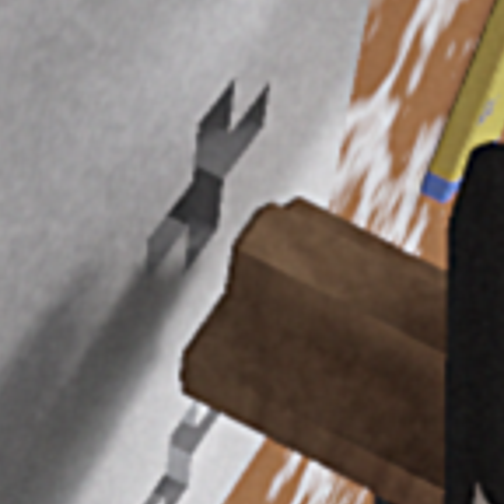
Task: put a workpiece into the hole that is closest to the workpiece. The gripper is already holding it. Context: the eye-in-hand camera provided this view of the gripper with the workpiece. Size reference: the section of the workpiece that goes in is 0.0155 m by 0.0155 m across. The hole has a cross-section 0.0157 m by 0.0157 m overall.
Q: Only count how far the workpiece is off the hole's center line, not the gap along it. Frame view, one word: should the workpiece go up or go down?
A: up

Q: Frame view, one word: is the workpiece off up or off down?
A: down

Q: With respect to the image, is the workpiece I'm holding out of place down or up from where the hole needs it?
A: down

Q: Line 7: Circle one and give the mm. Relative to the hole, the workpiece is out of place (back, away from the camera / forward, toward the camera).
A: Back, away from the camera, 3.4 mm

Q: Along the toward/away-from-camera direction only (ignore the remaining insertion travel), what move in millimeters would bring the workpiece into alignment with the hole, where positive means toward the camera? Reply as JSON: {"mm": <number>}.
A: {"mm": 3.4}

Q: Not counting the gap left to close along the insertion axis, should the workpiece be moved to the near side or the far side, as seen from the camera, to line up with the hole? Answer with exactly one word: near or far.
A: near

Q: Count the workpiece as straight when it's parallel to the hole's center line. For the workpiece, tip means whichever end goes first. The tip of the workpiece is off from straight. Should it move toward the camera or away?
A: away

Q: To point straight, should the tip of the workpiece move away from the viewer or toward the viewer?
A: away

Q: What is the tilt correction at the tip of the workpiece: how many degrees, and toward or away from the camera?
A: 2° away from the camera
